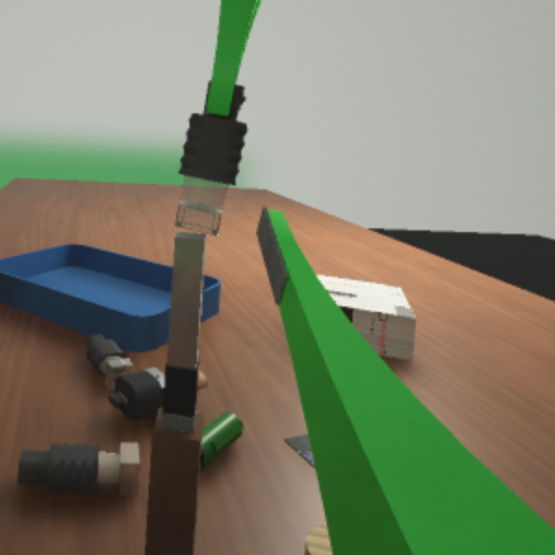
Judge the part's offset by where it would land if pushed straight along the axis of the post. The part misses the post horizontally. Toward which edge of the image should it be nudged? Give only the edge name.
left
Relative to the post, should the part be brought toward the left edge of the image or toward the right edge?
It should be brought toward the left edge.
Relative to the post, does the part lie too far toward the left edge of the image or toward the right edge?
It lies too far toward the right edge.
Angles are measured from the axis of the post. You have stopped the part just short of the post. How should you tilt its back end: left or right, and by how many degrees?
Left, 8°
